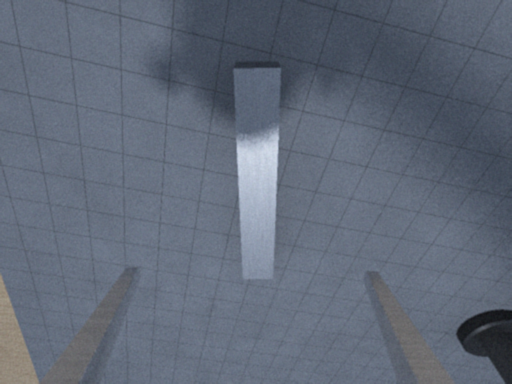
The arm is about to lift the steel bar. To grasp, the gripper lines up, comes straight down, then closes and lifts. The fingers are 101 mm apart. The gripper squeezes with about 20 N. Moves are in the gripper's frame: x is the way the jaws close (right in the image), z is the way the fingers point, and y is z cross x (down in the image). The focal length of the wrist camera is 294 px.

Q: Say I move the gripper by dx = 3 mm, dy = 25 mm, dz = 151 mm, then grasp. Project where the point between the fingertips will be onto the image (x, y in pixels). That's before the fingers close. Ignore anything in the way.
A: (257, 165)

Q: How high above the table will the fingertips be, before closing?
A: 17 mm

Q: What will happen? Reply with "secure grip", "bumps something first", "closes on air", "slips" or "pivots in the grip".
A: pivots in the grip
